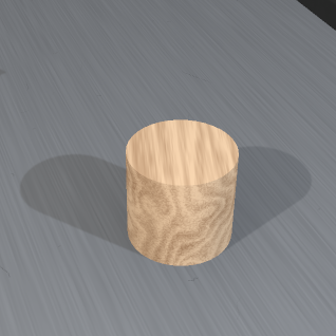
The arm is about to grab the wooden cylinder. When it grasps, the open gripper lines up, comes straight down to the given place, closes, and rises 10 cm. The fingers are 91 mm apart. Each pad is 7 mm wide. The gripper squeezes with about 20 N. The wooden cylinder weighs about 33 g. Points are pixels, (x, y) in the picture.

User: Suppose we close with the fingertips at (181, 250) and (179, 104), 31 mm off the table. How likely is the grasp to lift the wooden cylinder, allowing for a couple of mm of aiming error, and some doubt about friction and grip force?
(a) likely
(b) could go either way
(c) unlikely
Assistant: a
